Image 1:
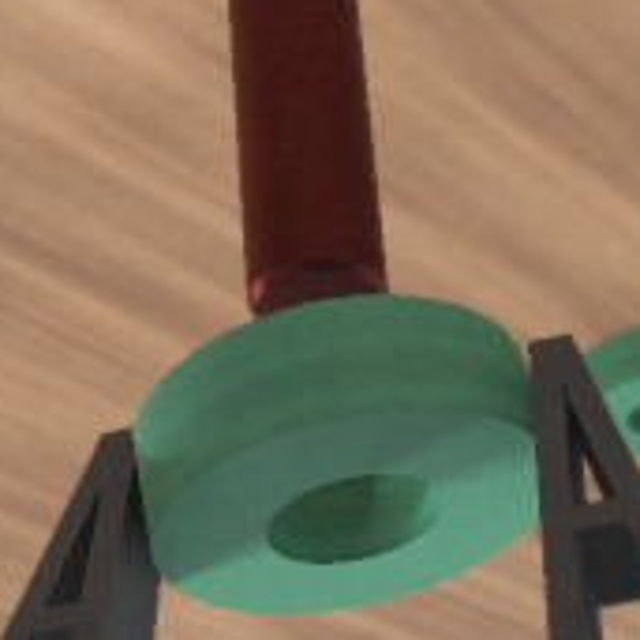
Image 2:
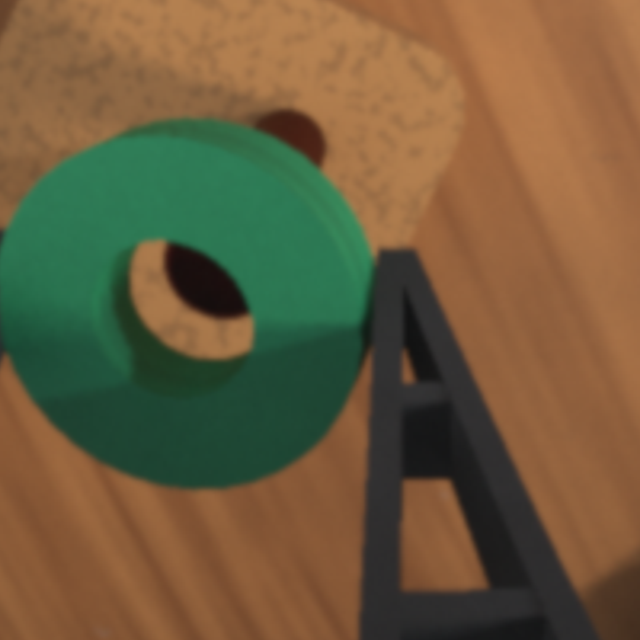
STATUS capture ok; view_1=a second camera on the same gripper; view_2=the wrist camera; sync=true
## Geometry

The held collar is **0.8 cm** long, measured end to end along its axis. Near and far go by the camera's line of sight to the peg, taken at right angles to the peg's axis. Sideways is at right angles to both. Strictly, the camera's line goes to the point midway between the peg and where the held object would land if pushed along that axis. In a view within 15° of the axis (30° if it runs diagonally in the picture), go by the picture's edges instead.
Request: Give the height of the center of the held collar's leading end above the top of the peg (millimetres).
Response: 8
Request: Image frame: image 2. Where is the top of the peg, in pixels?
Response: [220, 267]
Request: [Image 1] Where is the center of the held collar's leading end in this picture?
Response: [330, 409]
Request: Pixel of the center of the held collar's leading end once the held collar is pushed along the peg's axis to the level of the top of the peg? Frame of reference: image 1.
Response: [322, 310]
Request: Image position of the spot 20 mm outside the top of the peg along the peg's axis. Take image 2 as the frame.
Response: [174, 349]
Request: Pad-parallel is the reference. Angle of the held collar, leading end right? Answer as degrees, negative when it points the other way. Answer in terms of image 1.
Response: -6.9
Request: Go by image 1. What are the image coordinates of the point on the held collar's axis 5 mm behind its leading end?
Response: [345, 475]
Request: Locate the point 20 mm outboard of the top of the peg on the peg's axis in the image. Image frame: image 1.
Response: [341, 579]
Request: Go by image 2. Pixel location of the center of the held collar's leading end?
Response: [204, 287]
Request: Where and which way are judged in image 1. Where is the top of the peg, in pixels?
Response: [318, 306]
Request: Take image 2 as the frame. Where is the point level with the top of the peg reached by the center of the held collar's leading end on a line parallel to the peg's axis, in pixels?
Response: [219, 259]
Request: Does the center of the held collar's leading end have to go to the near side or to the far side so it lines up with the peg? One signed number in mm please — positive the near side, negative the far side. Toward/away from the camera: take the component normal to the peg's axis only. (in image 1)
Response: +1
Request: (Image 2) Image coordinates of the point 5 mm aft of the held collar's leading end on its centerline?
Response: [184, 306]
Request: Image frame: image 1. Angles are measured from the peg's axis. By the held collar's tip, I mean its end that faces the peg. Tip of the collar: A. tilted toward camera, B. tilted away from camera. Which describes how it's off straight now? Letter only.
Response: B
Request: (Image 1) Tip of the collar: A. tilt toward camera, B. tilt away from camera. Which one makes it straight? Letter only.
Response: A
